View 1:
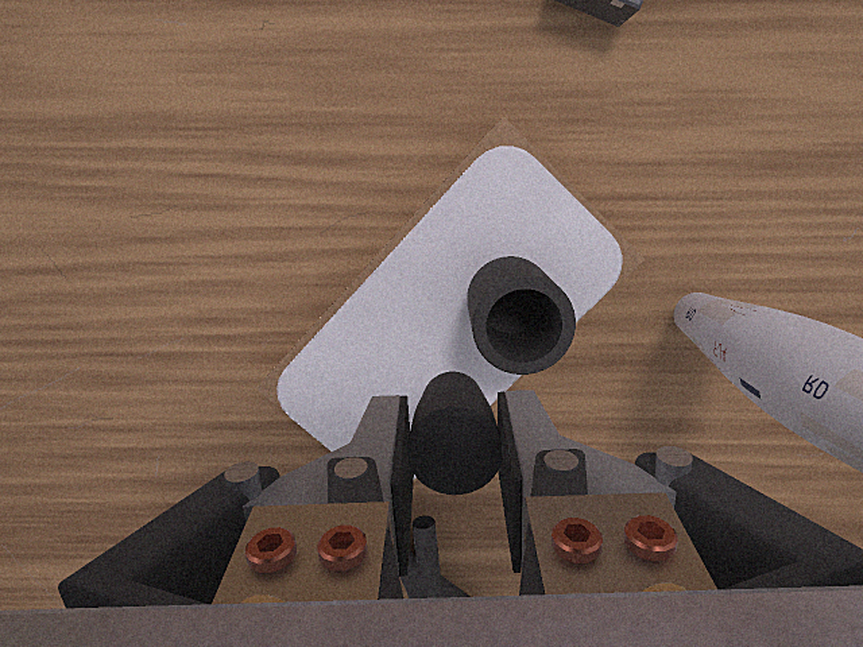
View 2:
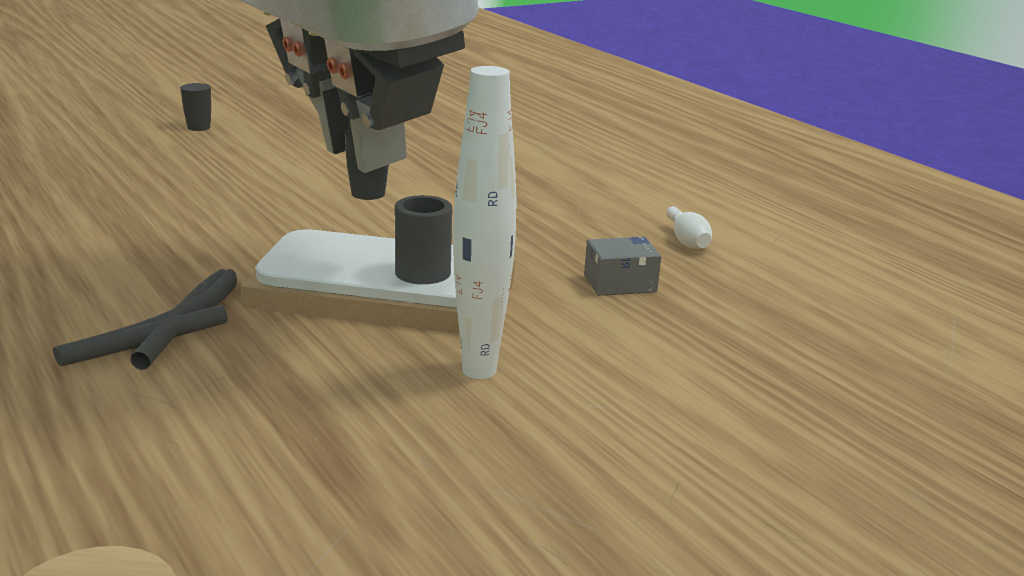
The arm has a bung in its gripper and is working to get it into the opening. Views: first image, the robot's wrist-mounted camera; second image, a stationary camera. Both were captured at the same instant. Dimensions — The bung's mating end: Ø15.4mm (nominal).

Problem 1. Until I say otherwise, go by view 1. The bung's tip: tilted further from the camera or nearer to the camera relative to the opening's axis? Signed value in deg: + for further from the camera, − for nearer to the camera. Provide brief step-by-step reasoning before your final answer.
If it were straight, the bung would be seen about 22° from end-on
It's seen about 22° from end-on
Its tail end leans 22 - 22 = 0°
Answer: 0

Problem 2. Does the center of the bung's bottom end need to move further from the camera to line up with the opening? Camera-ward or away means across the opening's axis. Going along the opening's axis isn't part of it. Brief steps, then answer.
View 1: tip at [452, 399], opening at [524, 326]
View 2: tip at [368, 193], opening at [423, 205]
Let g be the gap along the axis, d the offset away from view 1's camera, and s the offset to the right in view 1
s ≈ -17.8 mm
In view 1 it looks 6.7 mm out along the axis: 0.29 g + 0.93 d + 0.25 s = 6.7
In view 2 it looks 3.8 mm out along the axis: 0.93 g - 0.25 d - 0.26 s = 3.8
Solving: g = 2.2 mm, d = 11.3 mm
Answer: No

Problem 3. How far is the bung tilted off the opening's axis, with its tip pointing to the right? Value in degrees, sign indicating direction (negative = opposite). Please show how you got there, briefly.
Tip at [452, 399]
20 mm back along its center line: [454, 442]
If it were straight, that would be at [454, 442]
The difference has a component of 0.0 px to the left
At about 5.7 px/mm, that's 0.0 / 5.7 = 0.0 mm
Its tail end leans asin(0.0 / 20) = 0° that way
Answer: 0
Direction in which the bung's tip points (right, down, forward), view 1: [0.02, -0.25, 0.97]
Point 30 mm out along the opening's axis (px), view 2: [424, 126]
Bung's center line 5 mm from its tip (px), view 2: [368, 181]
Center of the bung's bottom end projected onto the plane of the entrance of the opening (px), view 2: [368, 199]
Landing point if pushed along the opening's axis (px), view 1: [452, 396]

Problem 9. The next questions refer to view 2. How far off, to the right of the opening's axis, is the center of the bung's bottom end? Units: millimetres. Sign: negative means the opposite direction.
-20.3

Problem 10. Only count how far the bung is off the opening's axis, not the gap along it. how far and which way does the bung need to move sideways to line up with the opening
20.3 mm right
